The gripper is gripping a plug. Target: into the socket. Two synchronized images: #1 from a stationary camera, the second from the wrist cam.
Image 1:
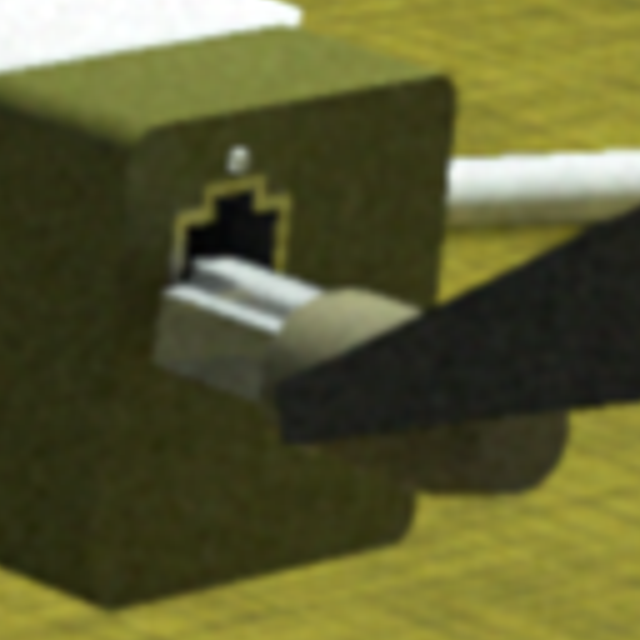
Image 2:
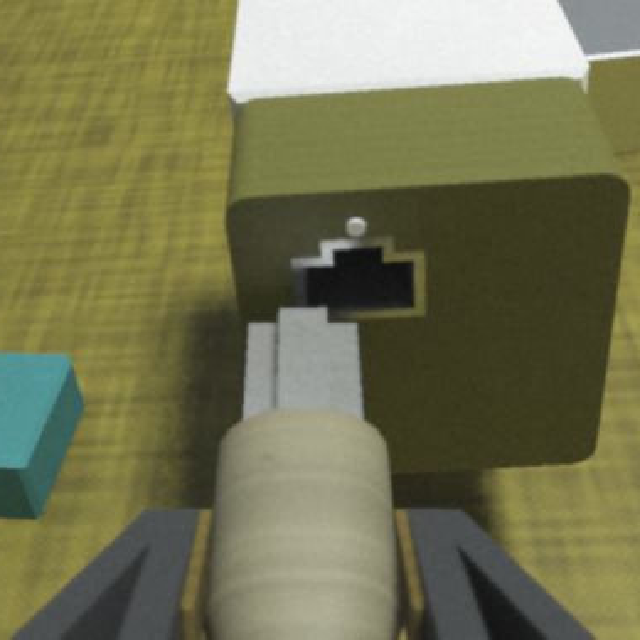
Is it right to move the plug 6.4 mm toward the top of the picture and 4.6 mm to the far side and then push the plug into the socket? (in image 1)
Not yet. Turn the plug 4.6° counterclockwise, as seen from its tail end. Then make that move, and push it straight in.
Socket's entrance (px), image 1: [229, 253]
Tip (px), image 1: [201, 321]
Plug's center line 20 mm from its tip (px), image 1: [363, 380]
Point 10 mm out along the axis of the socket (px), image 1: [308, 281]
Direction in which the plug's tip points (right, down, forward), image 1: [-0.67, -0.33, 0.66]
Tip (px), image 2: [302, 343]
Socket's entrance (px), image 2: [359, 287]
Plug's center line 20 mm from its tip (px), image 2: [303, 495]
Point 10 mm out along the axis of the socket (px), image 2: [364, 352]
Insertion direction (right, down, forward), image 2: [0.00, -0.58, 0.82]
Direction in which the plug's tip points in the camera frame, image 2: [0.00, -0.58, 0.82]
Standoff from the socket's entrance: 3.7 mm
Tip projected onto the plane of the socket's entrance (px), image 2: [302, 320]
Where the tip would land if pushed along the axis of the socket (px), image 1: [172, 310]
